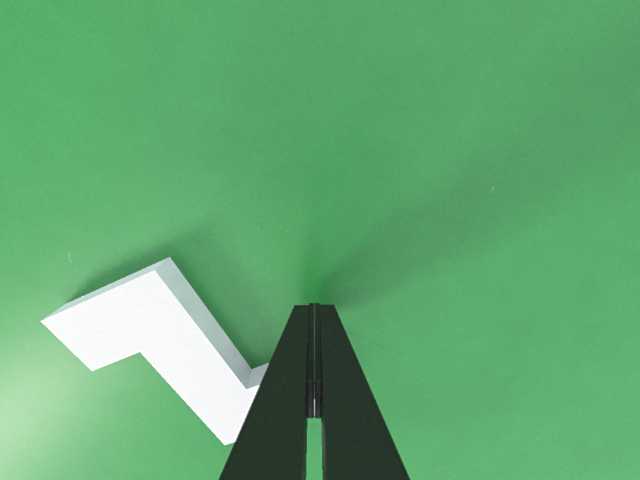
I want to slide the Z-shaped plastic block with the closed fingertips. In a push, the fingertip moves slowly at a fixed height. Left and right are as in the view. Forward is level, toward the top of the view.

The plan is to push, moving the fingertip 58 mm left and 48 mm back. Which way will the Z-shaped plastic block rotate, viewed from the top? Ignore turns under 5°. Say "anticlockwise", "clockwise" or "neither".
clockwise

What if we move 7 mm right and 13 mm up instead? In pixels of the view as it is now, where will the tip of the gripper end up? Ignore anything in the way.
(330, 339)

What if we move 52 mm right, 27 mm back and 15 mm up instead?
(436, 390)

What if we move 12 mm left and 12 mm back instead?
(288, 340)

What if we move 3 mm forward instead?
(314, 312)

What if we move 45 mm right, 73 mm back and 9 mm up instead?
(404, 446)

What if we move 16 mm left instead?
(278, 318)
